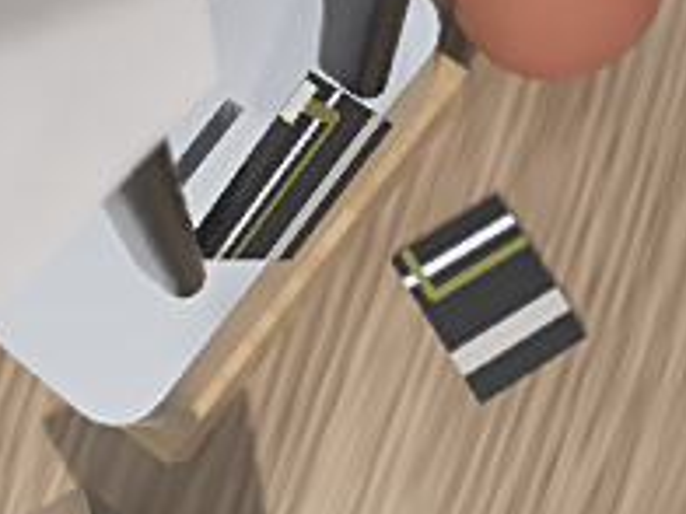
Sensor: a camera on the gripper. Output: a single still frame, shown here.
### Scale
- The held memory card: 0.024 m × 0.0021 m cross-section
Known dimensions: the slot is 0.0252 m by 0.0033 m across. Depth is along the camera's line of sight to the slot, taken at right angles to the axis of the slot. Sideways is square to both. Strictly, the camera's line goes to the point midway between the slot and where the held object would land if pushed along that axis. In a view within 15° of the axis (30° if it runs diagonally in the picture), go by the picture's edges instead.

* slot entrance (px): (184, 168)
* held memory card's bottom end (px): (336, 189)
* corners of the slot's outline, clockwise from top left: (228, 97), (245, 108), (140, 241), (124, 229)
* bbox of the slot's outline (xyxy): [124, 97, 245, 241]
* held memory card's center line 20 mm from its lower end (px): (288, 176)
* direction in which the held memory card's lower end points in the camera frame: [0.36, -0.12, 0.93]
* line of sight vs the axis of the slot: 20.0 deg
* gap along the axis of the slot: 4.9 mm
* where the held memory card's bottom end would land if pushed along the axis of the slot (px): (338, 197)
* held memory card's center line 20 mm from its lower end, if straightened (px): (328, 146)
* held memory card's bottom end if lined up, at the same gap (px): (177, 159)
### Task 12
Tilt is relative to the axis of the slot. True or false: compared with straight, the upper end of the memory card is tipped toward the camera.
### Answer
True
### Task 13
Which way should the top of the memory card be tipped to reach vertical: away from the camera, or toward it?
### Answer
away
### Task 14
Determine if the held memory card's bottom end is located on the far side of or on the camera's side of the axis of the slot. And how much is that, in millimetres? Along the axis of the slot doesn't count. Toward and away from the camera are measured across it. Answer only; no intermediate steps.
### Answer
14.4 mm to the camera's side
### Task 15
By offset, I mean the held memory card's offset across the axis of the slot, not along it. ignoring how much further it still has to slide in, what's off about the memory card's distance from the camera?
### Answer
it's too close
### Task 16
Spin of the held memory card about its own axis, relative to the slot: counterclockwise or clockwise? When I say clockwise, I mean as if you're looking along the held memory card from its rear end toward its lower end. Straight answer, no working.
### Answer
clockwise
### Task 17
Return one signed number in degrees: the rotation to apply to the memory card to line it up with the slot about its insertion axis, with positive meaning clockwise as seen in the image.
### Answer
-3.1
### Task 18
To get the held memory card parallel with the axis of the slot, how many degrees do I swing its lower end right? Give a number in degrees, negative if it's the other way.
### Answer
-16.9
